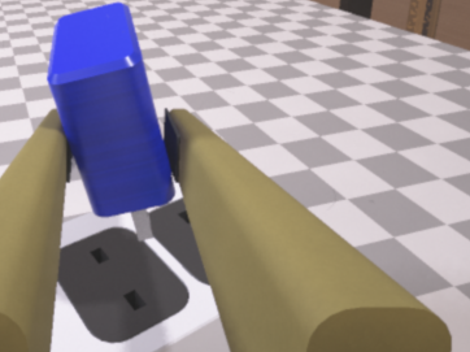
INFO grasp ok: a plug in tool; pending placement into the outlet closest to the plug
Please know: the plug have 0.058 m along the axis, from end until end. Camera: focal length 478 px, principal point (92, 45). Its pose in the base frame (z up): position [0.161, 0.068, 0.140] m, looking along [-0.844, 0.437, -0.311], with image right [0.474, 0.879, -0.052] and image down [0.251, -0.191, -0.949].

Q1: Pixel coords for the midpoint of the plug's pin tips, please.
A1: (140, 204)
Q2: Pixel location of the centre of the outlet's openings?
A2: (116, 276)
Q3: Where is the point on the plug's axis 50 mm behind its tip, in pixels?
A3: (98, 59)
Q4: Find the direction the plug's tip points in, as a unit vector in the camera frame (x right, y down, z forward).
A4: [0.26, 0.88, 0.39]
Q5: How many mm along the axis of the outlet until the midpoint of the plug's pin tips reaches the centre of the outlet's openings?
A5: 29.8 mm
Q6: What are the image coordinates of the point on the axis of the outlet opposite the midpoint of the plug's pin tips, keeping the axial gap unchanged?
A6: (112, 198)
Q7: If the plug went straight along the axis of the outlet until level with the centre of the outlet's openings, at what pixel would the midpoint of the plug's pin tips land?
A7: (142, 283)
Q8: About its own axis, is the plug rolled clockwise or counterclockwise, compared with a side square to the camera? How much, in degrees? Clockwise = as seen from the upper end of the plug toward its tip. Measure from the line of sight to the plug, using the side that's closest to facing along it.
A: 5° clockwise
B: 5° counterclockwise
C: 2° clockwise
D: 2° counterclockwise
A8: A
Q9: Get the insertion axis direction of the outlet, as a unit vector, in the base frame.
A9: [0.00, 0.00, -1.00]
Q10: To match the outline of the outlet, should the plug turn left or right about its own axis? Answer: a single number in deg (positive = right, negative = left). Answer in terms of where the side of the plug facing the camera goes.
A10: 28
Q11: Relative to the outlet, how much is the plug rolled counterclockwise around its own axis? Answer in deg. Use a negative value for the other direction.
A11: -28
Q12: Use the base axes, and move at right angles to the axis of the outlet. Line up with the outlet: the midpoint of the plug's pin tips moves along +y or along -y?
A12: -y
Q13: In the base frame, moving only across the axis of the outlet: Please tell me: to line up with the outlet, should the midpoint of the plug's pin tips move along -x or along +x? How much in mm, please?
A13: -x, 6.9 mm
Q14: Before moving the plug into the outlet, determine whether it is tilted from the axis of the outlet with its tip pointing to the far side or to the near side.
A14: far side
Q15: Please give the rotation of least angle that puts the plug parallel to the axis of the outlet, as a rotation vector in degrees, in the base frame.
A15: [-13, 1, 0]
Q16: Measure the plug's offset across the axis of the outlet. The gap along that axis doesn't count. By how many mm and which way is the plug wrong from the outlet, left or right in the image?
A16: 8.5 mm right
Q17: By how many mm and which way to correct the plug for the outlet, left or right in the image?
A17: 8.5 mm left
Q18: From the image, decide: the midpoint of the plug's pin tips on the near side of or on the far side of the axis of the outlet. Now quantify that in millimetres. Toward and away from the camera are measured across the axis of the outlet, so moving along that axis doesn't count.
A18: near side, 2.9 mm
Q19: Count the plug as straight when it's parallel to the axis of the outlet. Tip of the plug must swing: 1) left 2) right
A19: 1
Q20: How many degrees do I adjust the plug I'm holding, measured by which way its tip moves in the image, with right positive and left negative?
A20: -12°
